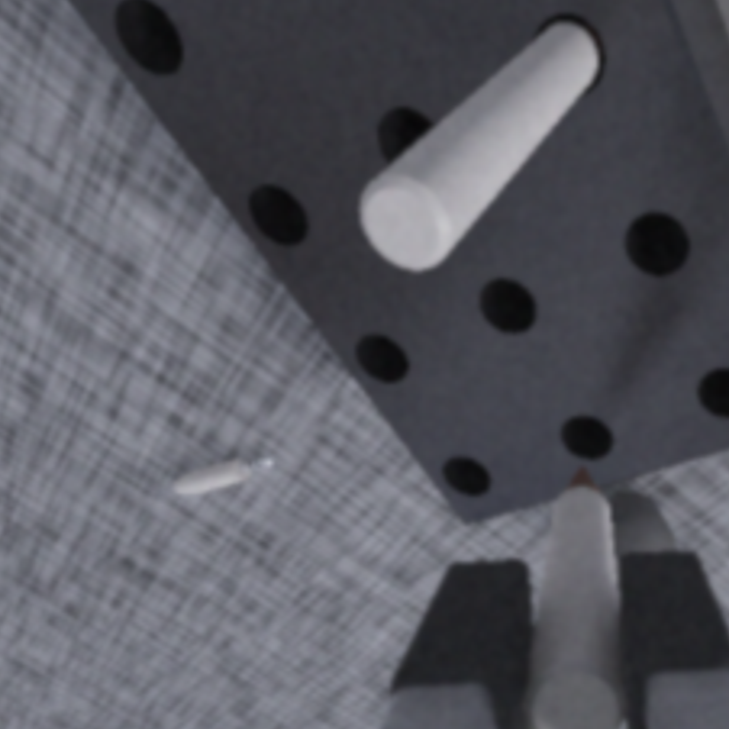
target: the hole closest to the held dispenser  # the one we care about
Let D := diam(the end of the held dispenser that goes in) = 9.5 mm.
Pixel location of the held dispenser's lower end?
(582, 469)
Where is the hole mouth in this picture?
(586, 438)
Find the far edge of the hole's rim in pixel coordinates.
(579, 458)
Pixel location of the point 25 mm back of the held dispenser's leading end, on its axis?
(581, 494)
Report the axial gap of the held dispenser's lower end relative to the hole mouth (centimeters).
1.2
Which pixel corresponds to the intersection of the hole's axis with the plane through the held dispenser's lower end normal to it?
(575, 468)
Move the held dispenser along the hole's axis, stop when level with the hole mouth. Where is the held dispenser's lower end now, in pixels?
(594, 438)
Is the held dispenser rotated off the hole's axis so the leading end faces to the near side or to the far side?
far side
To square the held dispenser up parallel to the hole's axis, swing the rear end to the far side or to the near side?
far side
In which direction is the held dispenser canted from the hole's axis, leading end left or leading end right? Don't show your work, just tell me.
left
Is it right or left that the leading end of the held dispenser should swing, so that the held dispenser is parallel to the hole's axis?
right
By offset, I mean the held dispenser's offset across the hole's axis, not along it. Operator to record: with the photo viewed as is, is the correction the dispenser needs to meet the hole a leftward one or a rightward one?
Leftward
